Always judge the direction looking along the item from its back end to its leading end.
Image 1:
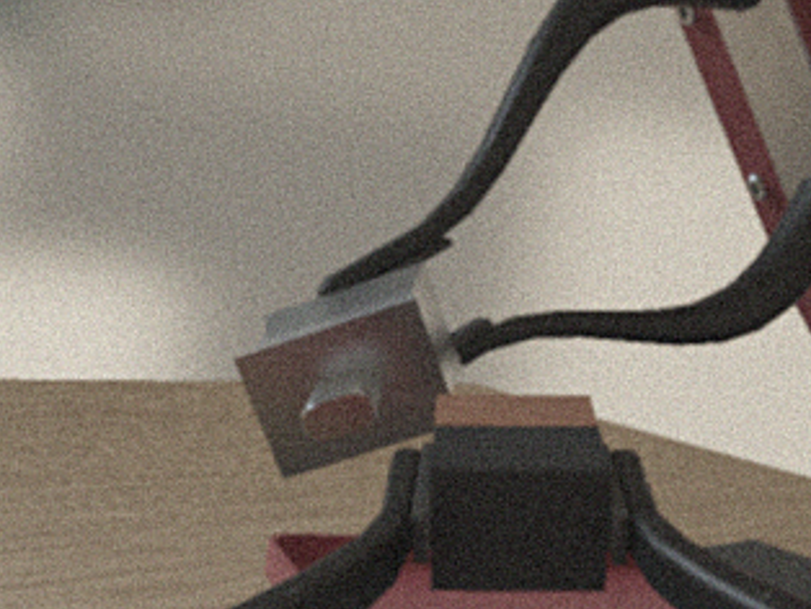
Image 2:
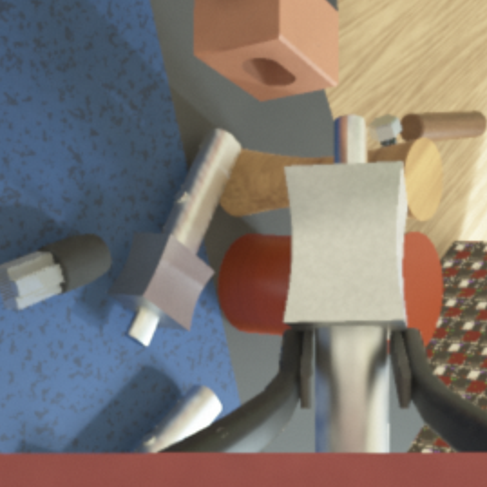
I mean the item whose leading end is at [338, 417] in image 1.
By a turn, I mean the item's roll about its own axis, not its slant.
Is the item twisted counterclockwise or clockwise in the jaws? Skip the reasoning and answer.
Counterclockwise
